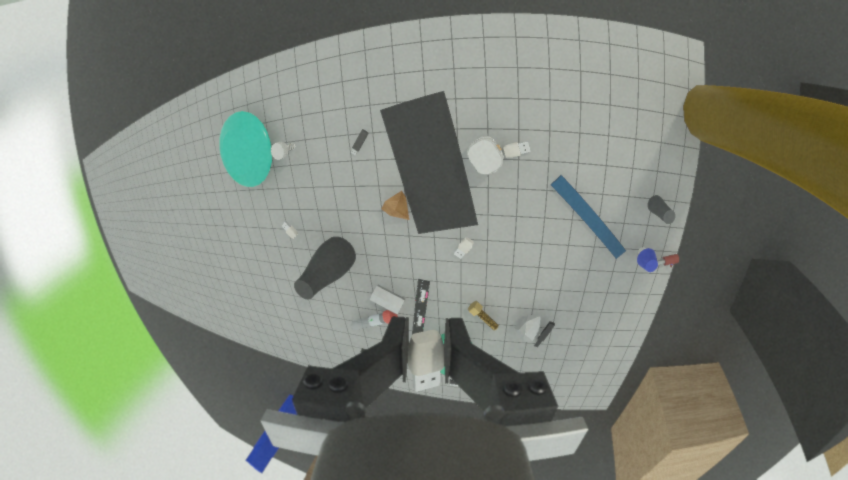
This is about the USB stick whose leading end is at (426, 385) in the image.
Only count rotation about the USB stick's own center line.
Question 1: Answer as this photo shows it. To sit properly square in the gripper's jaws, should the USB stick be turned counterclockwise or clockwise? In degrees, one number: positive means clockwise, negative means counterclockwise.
22
